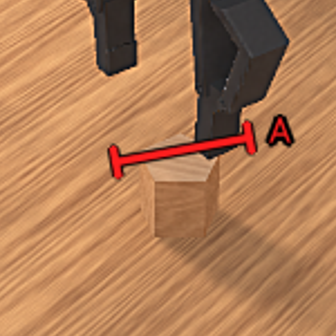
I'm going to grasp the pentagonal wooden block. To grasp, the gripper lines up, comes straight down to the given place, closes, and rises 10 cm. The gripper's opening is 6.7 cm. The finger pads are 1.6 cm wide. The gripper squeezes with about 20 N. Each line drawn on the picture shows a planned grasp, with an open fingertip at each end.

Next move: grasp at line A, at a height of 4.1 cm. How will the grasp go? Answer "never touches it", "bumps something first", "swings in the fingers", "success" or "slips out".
never touches it
